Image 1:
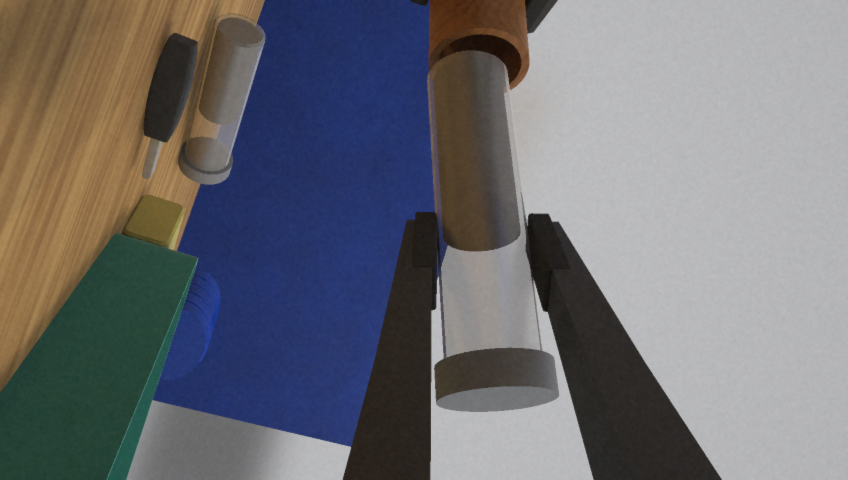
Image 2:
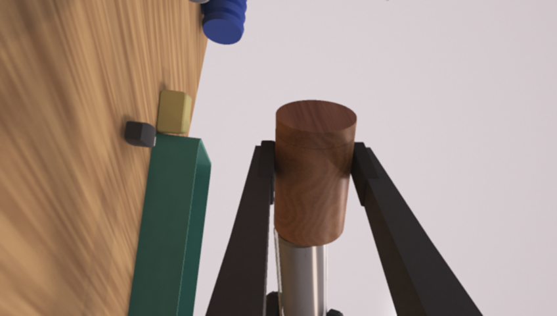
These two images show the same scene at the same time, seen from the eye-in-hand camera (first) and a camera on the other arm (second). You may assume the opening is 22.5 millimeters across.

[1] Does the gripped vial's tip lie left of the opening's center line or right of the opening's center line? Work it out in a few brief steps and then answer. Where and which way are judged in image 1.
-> Tip at (467, 75), opening at (478, 66)
Gap along the axis ≈ 3.2 mm
Pushed straight in, it lands at (466, 66)
Its miss has a component of 11.9 px left
Scale that way ≈ 3.78 px/mm
Offset = 11.9 / 3.78 = 3.1 mm
Answer: left
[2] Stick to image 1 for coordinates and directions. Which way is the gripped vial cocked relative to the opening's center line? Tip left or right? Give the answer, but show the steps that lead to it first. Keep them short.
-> Tip at (467, 75)
50 mm back along its center line: (483, 248)
If it were straight, that would be at (470, 243)
The difference has a component of 12.5 px right
At about 4.4 px/mm, that's 12.5 / 4.4 = 2.8 mm
Its tail end leans asin(2.8 / 50) = 3° that way, so its tip points left
Answer: left
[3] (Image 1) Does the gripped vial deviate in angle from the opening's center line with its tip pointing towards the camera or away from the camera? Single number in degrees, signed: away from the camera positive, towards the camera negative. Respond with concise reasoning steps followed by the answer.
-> Tip at (467, 75)
50 mm back along its center line: (483, 248)
If it were straight, that would be at (470, 243)
The difference has a component of 5.2 px away from the camera
At about 2.02 px/mm, that's 5.2 / 2.02 = 2.6 mm
Its tail end leans asin(2.6 / 50) = 3° that way, so its tip points towards the camera
Answer: -3
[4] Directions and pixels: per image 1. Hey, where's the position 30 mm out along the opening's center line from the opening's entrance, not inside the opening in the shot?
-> (481, 159)
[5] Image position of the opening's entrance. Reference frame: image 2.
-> (308, 222)
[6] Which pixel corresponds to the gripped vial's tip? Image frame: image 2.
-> (300, 227)
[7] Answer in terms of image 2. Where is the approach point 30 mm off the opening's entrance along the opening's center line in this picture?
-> (304, 280)
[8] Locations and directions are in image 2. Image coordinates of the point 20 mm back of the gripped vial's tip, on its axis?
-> (301, 265)
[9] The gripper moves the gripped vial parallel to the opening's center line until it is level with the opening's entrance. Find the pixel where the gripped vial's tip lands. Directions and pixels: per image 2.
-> (300, 220)
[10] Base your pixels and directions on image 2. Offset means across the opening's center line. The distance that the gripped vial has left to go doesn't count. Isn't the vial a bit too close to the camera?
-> No
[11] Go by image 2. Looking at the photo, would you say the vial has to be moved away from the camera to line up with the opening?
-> No
